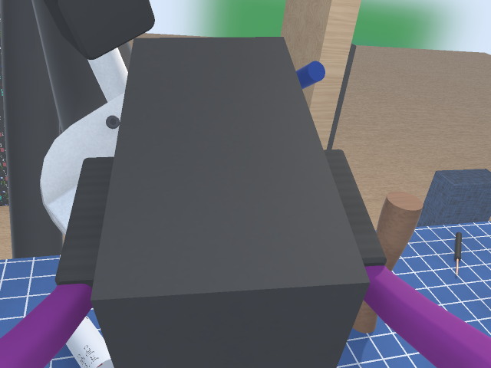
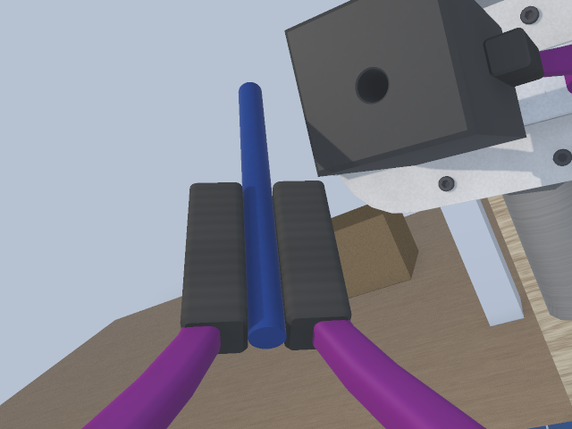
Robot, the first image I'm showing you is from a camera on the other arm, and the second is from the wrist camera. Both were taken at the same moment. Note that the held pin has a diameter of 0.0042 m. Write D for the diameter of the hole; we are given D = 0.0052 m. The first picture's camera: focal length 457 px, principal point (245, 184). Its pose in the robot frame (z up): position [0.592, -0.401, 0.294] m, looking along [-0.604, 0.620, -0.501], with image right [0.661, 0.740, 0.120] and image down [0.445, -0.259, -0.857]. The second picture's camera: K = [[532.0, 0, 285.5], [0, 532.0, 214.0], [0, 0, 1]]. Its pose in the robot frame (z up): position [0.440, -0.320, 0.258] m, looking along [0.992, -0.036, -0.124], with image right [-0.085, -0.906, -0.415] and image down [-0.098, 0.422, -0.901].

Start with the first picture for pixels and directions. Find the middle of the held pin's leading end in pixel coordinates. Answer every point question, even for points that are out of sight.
(316, 71)
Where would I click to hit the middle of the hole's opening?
(210, 101)
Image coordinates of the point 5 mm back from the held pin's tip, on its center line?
(303, 77)
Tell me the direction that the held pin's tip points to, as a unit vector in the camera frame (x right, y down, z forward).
[0.42, -0.07, -0.91]
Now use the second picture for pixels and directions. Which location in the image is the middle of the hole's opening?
(371, 85)
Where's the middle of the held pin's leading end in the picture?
(250, 92)
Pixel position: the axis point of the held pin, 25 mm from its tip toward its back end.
(256, 182)
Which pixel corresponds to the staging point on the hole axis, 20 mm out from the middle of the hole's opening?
(311, 71)
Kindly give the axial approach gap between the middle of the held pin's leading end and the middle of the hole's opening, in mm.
2
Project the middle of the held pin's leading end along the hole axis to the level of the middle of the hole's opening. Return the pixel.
(255, 93)
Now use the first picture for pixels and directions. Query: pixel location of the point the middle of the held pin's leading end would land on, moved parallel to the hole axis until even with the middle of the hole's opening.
(318, 75)
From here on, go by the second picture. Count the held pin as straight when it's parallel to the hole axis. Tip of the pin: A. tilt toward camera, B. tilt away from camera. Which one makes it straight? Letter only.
A
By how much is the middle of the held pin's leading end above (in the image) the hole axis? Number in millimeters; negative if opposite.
-4
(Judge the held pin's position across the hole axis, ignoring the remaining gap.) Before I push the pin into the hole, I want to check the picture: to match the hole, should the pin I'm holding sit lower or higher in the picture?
higher
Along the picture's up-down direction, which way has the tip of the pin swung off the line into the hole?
Upward
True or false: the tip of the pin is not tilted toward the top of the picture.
False
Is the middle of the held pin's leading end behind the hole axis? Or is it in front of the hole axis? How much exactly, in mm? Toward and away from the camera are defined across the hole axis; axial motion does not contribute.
22 mm behind
